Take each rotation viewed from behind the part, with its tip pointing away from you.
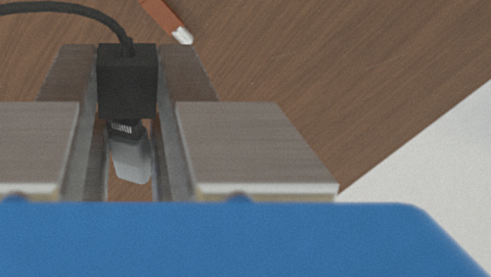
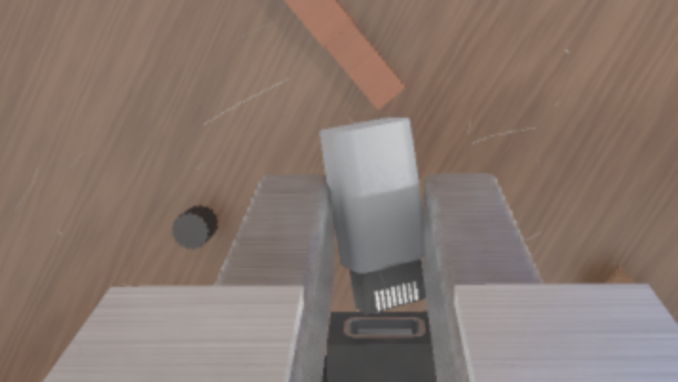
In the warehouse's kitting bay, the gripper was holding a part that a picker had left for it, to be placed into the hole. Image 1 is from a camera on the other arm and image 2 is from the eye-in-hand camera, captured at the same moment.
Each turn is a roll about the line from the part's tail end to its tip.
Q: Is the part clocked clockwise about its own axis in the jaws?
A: no

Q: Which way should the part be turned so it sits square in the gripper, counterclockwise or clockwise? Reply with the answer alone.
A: clockwise
